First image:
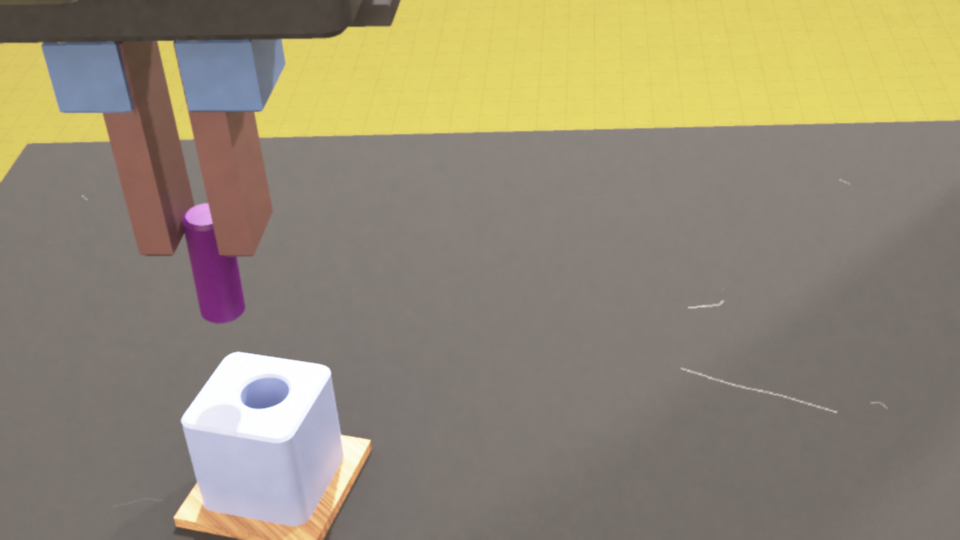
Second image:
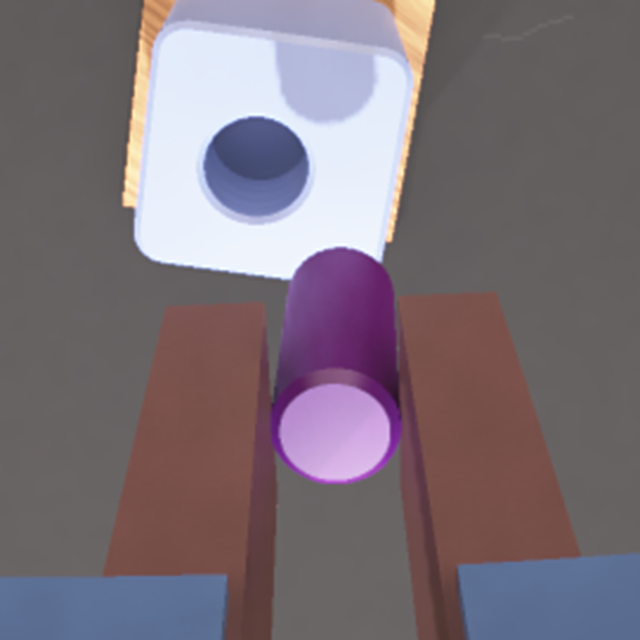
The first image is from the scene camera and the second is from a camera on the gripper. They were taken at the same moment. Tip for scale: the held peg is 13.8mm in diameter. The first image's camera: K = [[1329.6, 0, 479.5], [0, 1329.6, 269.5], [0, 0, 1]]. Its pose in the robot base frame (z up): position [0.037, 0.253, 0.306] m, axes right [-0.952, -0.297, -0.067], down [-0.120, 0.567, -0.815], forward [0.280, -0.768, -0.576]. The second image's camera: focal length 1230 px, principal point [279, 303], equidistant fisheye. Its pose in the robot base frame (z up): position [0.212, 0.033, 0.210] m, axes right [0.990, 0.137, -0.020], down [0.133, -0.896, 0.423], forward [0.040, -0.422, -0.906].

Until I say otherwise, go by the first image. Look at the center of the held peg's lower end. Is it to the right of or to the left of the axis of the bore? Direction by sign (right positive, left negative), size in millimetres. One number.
-7.0
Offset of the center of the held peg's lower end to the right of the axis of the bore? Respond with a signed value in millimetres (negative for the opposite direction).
-7.0
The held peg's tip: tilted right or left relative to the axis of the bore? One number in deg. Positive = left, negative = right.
2
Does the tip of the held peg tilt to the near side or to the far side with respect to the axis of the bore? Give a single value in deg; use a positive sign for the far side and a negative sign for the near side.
2
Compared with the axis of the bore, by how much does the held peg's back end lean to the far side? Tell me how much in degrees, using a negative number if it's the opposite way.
-2
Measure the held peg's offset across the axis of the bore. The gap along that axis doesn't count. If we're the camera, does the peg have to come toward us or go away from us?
toward us
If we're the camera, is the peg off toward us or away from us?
away from us
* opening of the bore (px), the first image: [264, 390]
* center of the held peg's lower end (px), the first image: [223, 312]
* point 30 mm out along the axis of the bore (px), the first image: [248, 314]
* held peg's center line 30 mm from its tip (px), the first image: [208, 232]
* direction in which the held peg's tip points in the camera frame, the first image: [0.03, 0.80, 0.60]
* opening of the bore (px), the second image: [256, 169]
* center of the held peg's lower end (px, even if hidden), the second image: [341, 292]
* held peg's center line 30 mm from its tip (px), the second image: [336, 402]
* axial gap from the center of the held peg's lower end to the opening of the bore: 23.6 mm
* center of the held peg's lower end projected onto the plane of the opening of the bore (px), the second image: [336, 226]
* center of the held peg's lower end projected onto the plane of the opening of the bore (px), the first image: [236, 370]
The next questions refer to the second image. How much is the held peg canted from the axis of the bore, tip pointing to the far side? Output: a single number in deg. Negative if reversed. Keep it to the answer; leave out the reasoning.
1
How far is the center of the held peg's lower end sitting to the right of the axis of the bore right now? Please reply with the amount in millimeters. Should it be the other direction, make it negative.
12.0
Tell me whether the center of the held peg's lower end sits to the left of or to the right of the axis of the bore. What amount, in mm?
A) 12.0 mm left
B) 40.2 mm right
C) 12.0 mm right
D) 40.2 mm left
C
